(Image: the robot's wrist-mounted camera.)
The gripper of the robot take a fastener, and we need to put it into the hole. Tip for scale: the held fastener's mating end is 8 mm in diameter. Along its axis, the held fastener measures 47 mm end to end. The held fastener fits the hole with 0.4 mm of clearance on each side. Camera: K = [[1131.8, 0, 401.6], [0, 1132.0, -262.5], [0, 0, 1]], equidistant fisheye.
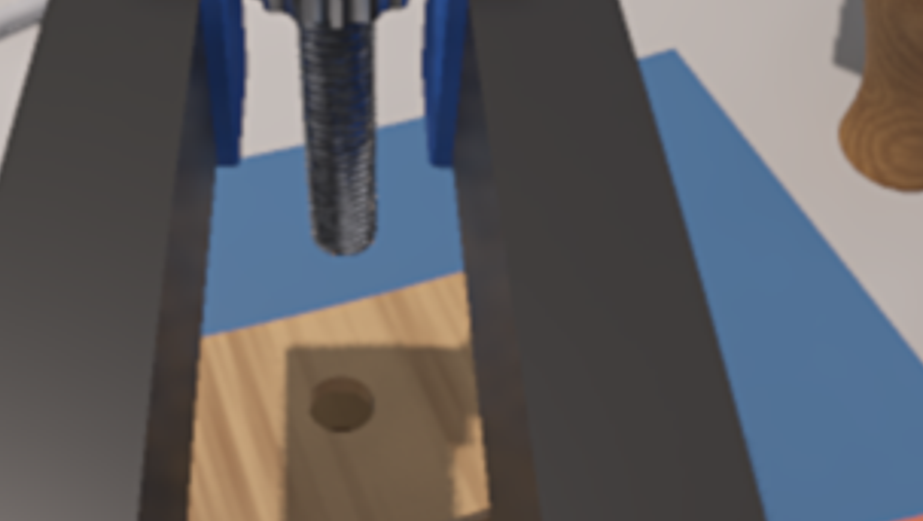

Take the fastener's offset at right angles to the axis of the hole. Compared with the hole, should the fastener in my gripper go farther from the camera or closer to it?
It should go closer to the camera.
